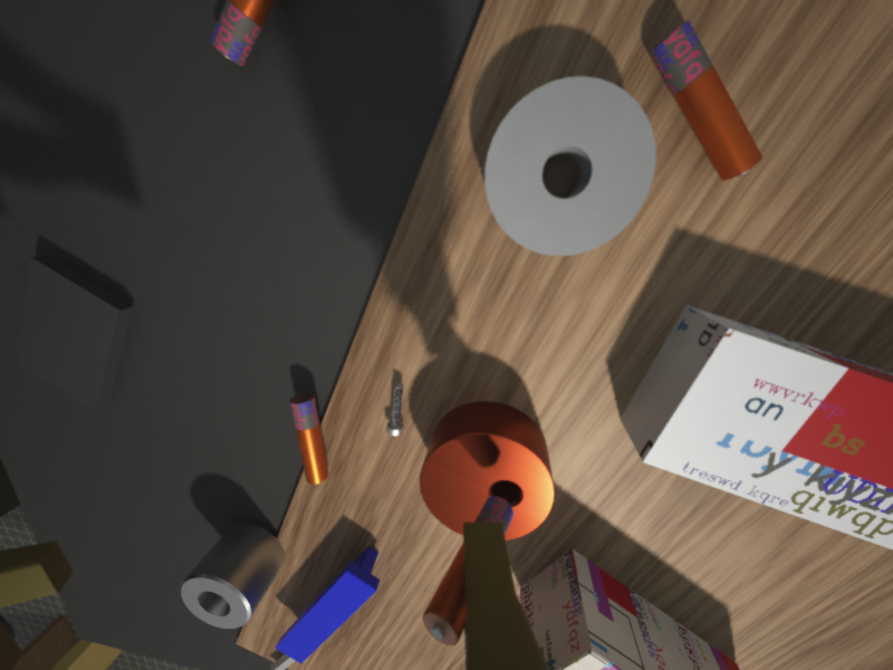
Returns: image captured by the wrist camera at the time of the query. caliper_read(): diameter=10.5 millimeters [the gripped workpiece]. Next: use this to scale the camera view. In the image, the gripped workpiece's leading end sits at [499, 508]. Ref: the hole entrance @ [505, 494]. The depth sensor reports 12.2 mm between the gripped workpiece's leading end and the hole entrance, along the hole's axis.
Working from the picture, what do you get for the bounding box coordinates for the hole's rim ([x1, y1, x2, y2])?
[491, 482, 520, 505]

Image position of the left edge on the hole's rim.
[490, 493]

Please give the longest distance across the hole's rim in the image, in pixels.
30 px

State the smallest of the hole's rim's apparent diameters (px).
23 px

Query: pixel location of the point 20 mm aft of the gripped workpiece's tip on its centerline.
[477, 553]

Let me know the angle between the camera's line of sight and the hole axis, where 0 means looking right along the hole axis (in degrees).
42.9°

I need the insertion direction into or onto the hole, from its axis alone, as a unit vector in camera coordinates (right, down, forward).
[0.15, -0.33, 0.93]

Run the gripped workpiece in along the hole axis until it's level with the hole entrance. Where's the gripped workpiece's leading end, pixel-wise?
[500, 483]

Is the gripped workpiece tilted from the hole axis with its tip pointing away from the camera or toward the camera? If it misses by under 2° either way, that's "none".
none

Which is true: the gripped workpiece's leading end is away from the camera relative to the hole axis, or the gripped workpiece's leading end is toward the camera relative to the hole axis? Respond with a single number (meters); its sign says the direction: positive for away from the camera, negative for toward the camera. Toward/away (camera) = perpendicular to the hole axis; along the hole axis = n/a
-0.0049

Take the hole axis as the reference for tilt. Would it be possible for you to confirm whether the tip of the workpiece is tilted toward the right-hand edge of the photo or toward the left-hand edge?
It is tilted toward the right-hand edge.

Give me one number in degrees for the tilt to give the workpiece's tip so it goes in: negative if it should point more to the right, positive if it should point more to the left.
+19.0°

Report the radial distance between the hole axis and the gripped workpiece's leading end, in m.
0.0054 m
